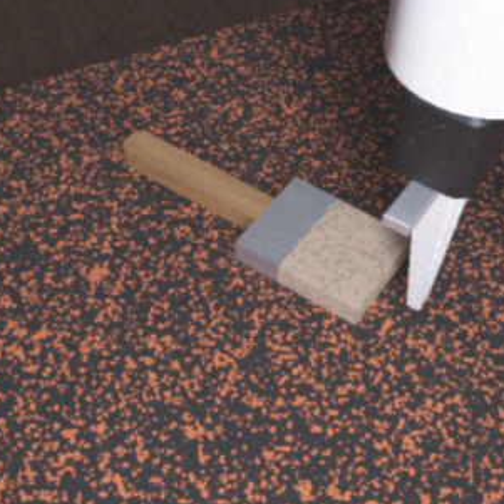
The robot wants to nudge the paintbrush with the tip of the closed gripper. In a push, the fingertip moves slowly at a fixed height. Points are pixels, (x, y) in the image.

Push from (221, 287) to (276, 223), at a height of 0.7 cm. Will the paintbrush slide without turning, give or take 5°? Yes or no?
Yes
